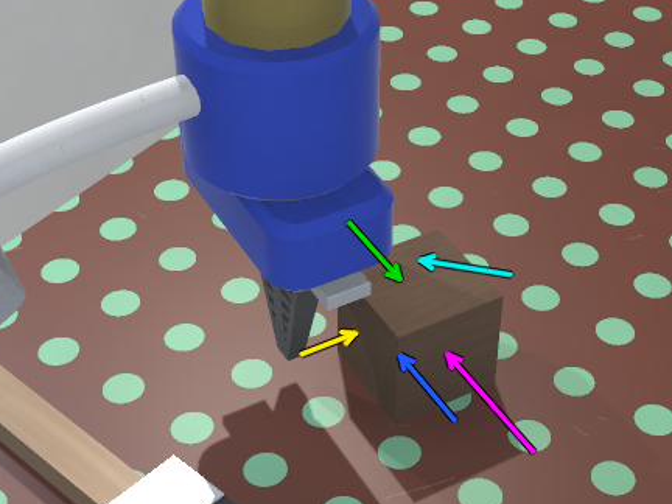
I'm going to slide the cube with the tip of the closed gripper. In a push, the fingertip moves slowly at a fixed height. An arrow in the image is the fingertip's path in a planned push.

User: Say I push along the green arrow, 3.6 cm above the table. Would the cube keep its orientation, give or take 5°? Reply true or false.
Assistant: true
